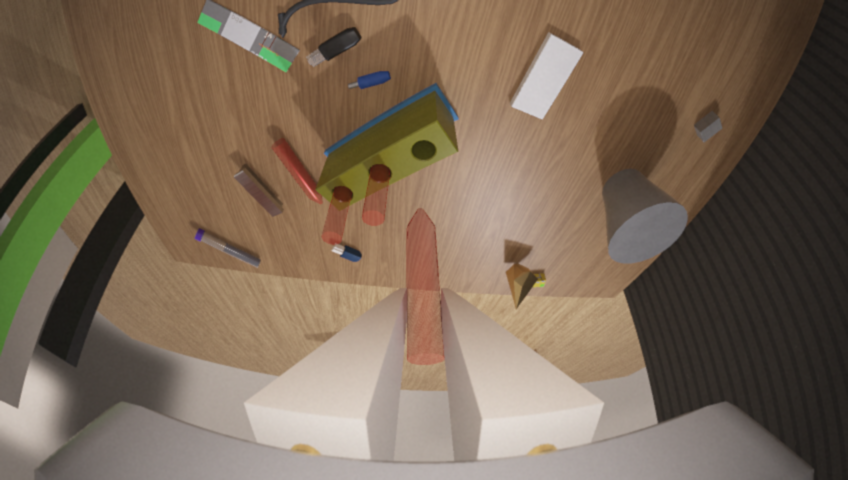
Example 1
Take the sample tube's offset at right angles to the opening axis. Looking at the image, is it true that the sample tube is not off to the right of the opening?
Yes
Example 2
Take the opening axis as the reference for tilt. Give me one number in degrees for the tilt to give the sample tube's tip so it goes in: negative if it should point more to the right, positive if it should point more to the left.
-1.9°
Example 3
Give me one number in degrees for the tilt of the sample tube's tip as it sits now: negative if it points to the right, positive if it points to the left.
+1.9°
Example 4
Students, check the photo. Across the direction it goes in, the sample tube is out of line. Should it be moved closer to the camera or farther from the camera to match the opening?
Farther
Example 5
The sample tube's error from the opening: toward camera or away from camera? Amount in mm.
Toward camera, 5.1 mm.
